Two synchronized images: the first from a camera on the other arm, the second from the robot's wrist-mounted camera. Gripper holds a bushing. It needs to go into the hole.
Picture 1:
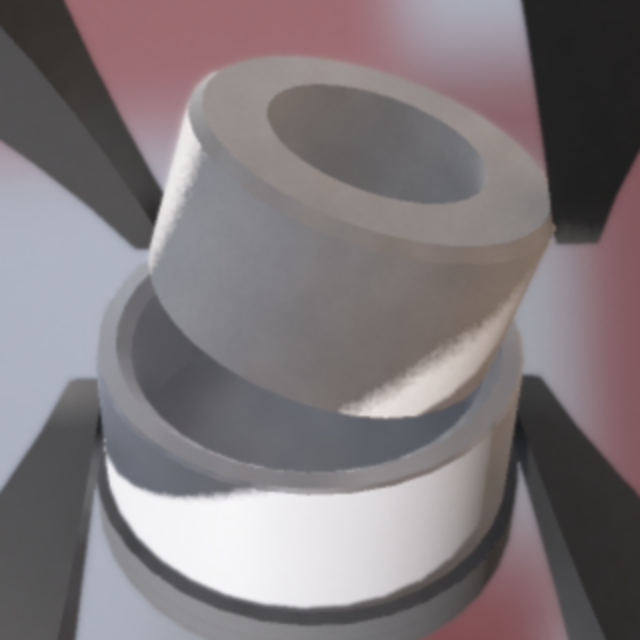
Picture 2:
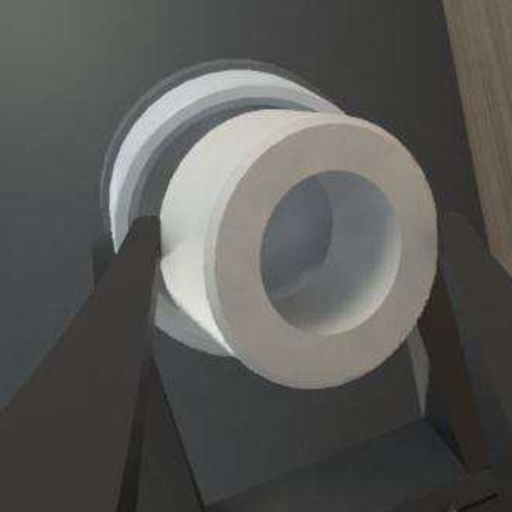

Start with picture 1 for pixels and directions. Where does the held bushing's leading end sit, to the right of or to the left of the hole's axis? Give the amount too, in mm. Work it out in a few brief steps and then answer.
Leading end at (322, 291), hole at (307, 329)
Gap along the axis ≈ 5.3 mm
Pushed straight in, it lands at (321, 328)
Its miss has a component of 14.1 px right
Scale that way ≈ 8.9 px/mm
Offset = 14.1 / 8.9 = 1.6 mm
So: Right, 1.6 mm
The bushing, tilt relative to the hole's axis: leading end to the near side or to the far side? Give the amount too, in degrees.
Near side, 3°
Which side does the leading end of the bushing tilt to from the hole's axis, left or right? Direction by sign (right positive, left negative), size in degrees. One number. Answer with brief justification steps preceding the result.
Leading end at (322, 291)
10 mm back along its center line: (349, 216)
If it were straight, that would be at (324, 215)
The difference has a component of 25.1 px right
At about 9.52 px/mm, that's 25.1 / 9.52 = 2.6 mm
Its rear end leans asin(2.6 / 10) = 15° that way, so its leading end points left
So: -15
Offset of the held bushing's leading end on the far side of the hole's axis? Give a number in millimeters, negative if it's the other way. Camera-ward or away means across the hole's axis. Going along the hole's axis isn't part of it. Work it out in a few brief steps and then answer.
Picture 1: leading end at (322, 291), hole at (307, 329)
Picture 2: leading end at (271, 228), hole at (255, 222)
Let g be the gap along the axis, d the offset away from picture 1's camera, and s the offset to the right in picture 1
s ≈ 1.6 mm
In picture 1 it looks 4.2 mm out along the axis: 0.77 g + 0.64 d - 0.01 s = 4.2
In picture 2 it looks 2.3 mm out along the axis: 0.35 g - 0.87 d + 0.34 s = 2.3
Solving: g = 5.4 mm, d = 0.1 mm
So: +0.1
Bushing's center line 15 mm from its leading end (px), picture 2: (317, 246)
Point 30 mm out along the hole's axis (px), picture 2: (300, 287)
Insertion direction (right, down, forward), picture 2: [-0.19, -0.10, 0.98]
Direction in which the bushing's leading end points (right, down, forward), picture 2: [-0.42, 0.01, 0.91]
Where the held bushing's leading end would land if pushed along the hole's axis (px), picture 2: (264, 219)
